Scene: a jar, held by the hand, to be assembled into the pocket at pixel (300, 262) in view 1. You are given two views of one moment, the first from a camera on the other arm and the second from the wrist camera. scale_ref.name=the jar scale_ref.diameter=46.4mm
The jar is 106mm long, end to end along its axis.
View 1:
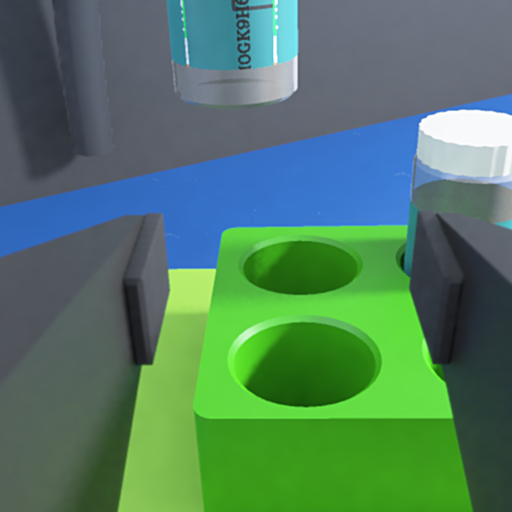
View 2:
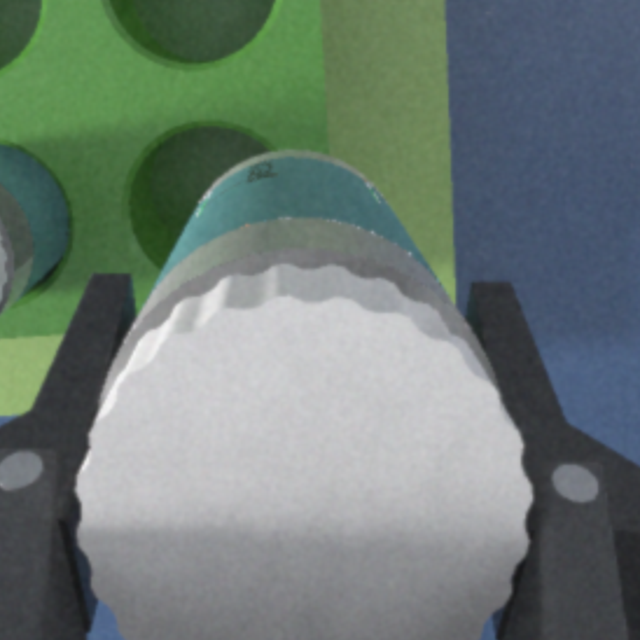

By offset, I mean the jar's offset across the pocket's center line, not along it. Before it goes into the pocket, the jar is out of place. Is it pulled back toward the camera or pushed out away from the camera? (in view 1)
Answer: Pulled back

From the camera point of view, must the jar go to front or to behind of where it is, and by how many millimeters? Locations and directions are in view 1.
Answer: To behind, 2.1 mm

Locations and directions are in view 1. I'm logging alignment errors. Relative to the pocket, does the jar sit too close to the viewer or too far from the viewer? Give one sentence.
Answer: It sits too close to the viewer.

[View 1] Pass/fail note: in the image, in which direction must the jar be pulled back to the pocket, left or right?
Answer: Right

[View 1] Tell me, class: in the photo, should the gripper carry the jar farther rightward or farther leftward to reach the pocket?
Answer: It should carry it farther rightward.
